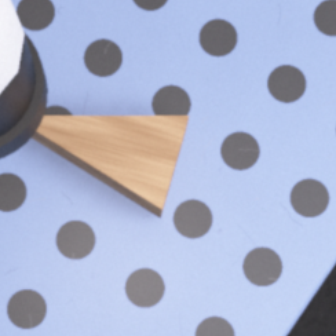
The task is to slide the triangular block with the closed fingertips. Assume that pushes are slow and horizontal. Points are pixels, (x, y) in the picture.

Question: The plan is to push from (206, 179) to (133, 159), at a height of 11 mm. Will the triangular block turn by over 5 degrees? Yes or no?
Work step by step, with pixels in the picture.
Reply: In the picture, it goes mostly left.
The center of mass is at (121, 153).
The push's line passes through the center of mass.
Pushing left, through the center of mass, slides it with almost no turn.
Answer: No
